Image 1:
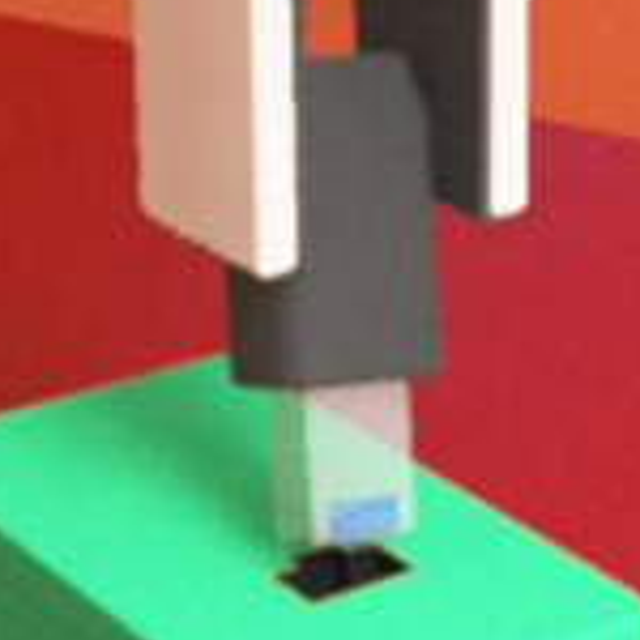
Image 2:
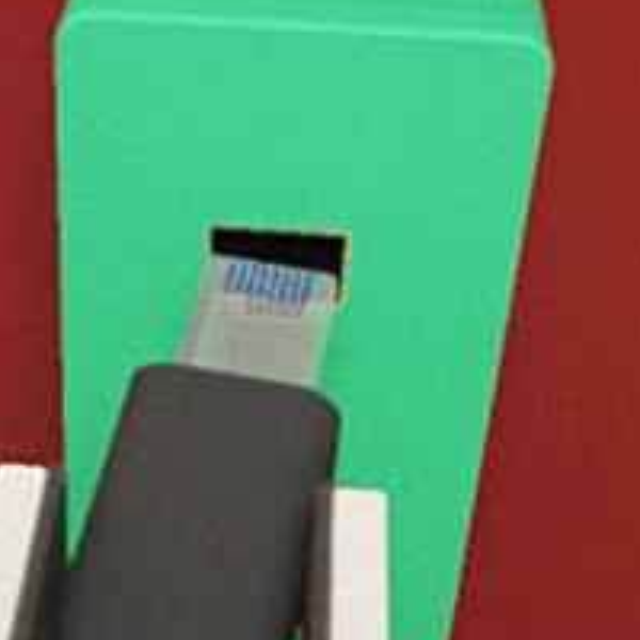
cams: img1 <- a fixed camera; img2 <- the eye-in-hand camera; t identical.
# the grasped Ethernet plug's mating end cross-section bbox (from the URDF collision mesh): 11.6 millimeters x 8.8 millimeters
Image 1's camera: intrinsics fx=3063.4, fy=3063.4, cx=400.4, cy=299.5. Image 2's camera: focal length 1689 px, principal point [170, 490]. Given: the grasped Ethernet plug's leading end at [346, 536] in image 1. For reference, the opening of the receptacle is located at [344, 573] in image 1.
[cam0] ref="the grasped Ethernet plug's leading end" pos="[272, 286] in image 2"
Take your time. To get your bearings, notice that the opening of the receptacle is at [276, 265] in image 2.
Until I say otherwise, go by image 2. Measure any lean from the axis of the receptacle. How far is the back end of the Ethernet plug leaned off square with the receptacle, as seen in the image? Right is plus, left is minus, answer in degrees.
-9°

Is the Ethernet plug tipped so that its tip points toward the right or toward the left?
Its tip points toward the right.

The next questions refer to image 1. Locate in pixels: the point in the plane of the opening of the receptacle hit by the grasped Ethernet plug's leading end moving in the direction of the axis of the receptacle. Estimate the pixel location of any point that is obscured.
[346, 573]

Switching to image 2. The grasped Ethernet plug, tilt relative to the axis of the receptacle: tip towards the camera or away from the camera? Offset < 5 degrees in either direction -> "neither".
Towards

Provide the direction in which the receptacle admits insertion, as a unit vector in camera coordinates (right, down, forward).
[0.09, -0.64, 0.76]

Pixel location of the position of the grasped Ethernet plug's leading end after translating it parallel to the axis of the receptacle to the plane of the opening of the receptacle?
[274, 263]

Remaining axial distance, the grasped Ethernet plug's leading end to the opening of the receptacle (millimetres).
4 mm

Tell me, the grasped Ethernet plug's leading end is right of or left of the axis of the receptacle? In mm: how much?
0 mm

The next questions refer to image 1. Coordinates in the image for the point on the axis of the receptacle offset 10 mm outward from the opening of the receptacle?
[342, 479]

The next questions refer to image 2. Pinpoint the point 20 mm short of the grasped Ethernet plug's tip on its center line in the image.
[223, 464]

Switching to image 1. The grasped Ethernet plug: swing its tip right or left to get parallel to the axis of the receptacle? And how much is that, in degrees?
3 degrees left

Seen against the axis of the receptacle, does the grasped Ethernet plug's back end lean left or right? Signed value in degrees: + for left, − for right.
3
